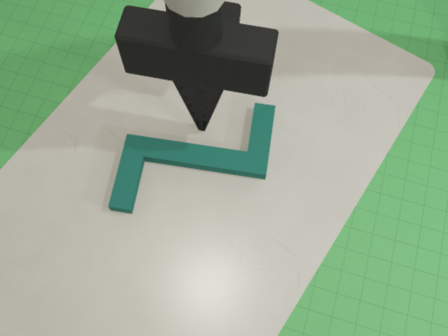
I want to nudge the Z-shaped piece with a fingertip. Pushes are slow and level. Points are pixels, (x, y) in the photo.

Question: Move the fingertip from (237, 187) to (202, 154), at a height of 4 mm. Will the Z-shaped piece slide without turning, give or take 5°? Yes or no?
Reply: No
